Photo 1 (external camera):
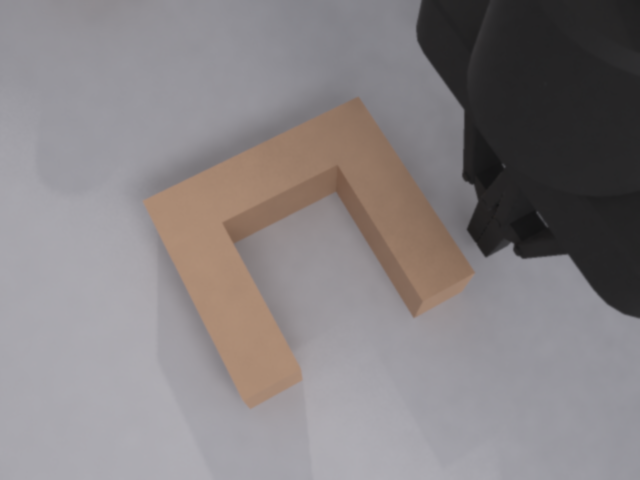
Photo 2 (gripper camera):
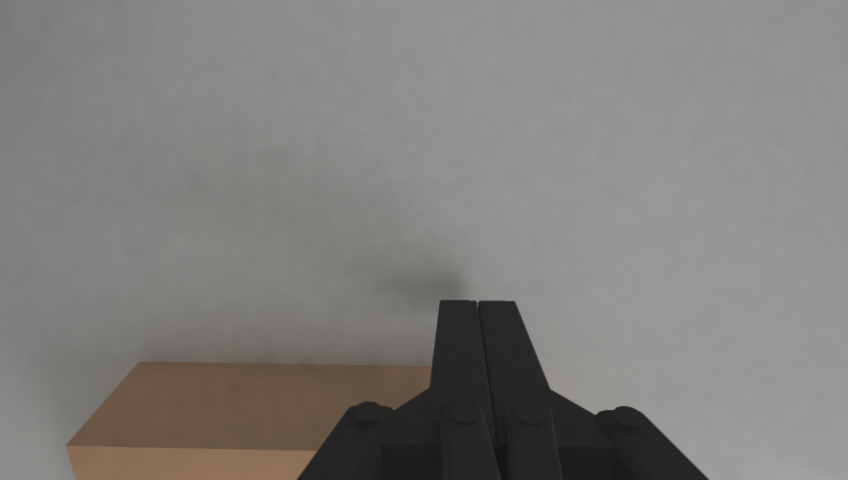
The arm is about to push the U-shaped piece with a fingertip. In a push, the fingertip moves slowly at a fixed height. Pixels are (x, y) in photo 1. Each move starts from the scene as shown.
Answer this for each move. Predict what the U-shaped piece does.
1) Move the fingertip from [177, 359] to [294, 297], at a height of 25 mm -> It slides, and turns counterclockwise by about 15° (seen from above).
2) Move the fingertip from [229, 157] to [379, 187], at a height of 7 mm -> It slides, and turns clockwise by about 25° (seen from above).
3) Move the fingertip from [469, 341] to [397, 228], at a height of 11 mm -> It slides, and turns counterclockwise by about 20° (seen from above).
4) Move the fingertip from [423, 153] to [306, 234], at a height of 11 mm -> It slides along with almost no turn.
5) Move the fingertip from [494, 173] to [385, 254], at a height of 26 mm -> It slides, and turns clockwise by about 15° (seen from above).
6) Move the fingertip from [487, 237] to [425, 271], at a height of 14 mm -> It slides, and turns clockwise by about 10° (seen from above).
